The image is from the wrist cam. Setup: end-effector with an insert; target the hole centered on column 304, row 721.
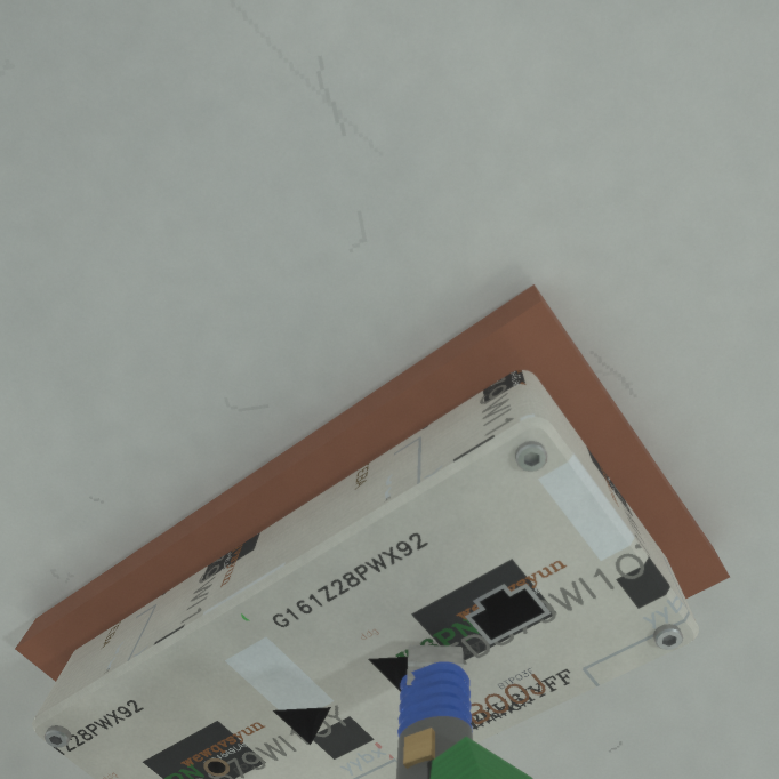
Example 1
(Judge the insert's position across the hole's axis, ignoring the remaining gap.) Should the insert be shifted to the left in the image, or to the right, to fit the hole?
It should be shifted to the left.
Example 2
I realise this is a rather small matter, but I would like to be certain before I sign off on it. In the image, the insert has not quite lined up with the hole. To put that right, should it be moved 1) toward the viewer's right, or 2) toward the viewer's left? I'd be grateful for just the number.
2
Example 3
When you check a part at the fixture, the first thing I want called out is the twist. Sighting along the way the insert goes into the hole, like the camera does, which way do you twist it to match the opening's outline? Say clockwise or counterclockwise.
counterclockwise
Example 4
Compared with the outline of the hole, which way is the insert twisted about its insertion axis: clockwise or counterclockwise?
It's twisted clockwise.
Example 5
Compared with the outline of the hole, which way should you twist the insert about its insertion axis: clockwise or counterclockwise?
Twist it counterclockwise.
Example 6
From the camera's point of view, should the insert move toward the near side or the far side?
Toward the far side.
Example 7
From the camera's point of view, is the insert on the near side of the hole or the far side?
The near side.
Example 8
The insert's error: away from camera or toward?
Toward the camera.
